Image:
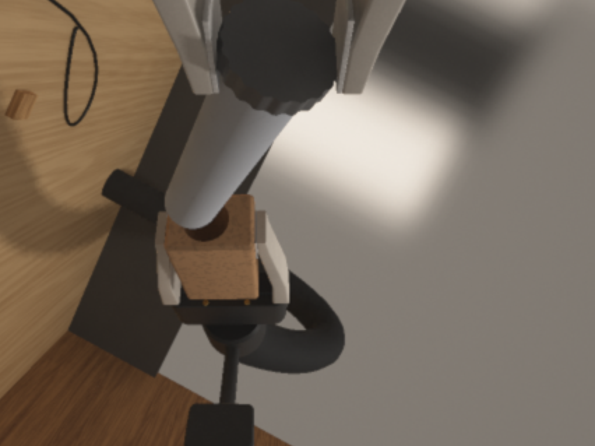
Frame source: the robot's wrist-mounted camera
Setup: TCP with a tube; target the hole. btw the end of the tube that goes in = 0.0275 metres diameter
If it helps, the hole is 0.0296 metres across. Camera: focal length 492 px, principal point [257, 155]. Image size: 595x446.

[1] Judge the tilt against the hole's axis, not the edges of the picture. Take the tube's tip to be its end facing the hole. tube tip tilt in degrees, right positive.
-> -15.0

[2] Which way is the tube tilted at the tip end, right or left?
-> Left

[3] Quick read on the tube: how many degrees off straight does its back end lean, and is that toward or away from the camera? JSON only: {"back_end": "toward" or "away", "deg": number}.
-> {"back_end": "toward", "deg": 14.8}

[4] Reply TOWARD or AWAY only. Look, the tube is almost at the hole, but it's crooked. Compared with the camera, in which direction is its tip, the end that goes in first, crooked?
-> AWAY

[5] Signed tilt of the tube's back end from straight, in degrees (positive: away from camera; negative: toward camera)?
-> -14.8°

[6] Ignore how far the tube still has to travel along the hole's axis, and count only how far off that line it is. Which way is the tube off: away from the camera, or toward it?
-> toward

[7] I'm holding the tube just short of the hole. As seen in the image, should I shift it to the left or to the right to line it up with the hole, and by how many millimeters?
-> To the right, 5.0 mm
